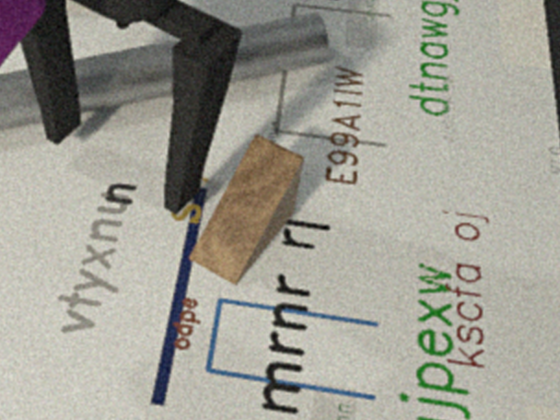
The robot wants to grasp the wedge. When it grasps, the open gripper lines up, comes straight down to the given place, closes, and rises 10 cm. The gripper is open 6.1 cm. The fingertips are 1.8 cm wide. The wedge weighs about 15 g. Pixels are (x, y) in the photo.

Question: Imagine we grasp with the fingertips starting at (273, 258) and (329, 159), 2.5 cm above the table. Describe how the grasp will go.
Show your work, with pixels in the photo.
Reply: Way in: clear.
The fingers overlap it by 1.2 cm from their tips.
They only catch its edge, so the first finger pushes it aside.
Answer: A finger catches its edge, and pushes it aside.
